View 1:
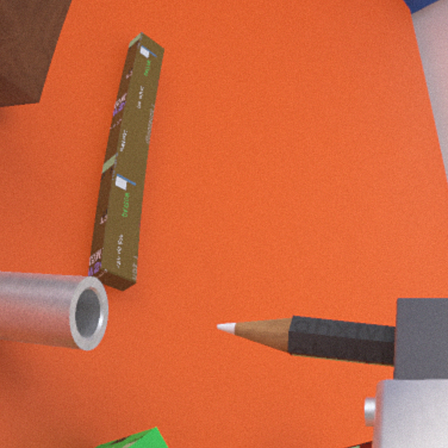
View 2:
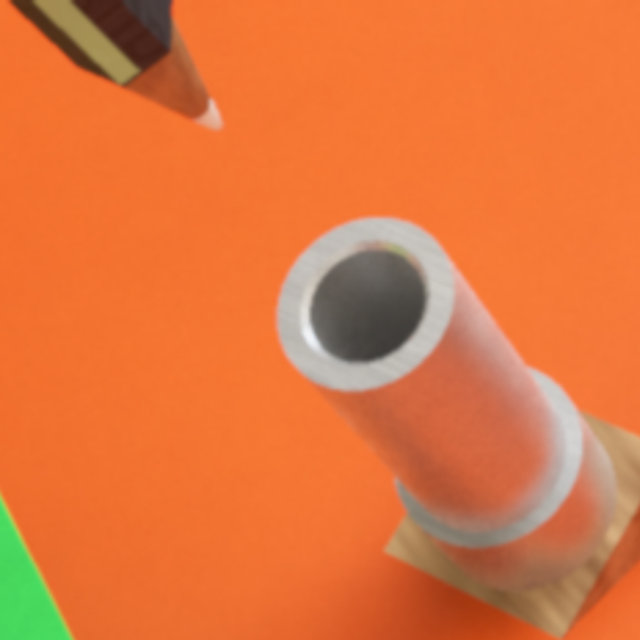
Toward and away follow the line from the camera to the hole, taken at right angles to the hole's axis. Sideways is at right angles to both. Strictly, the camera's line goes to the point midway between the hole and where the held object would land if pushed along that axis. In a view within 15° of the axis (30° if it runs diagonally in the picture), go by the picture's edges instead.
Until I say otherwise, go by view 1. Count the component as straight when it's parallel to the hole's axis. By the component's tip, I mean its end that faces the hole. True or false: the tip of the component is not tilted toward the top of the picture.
False

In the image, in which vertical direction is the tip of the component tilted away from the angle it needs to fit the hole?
Up

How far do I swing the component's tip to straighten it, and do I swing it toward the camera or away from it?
3°, away from the camera

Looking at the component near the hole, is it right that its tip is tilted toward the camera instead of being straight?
Yes

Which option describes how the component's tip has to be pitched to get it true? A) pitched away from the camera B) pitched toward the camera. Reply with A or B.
A

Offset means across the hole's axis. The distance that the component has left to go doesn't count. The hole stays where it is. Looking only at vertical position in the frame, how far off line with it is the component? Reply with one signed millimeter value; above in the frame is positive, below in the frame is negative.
-1 mm

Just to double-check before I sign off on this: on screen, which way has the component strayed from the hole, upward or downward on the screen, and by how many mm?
Downward, 1 mm

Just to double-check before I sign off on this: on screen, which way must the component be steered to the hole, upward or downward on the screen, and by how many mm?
Upward, 1 mm

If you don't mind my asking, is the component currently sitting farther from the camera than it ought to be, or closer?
closer

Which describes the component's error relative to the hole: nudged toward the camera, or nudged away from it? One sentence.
It's nudged toward the camera.
